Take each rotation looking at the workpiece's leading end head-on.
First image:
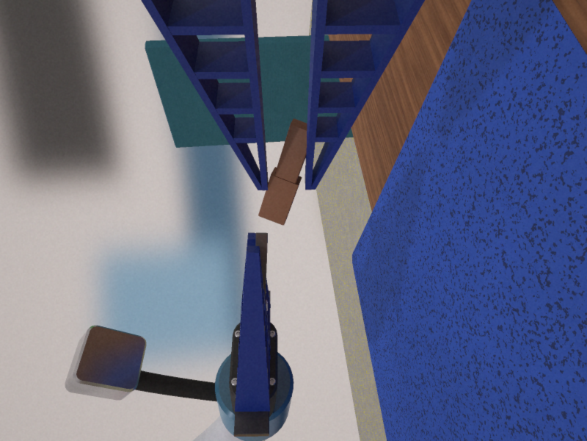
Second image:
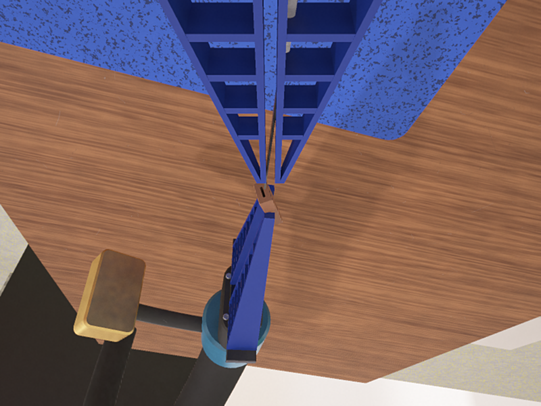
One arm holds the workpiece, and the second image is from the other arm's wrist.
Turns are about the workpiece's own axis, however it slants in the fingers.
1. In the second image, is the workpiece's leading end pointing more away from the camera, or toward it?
Toward
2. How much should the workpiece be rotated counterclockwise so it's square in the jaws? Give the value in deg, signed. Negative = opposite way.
-13.9
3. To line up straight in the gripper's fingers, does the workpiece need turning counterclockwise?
No
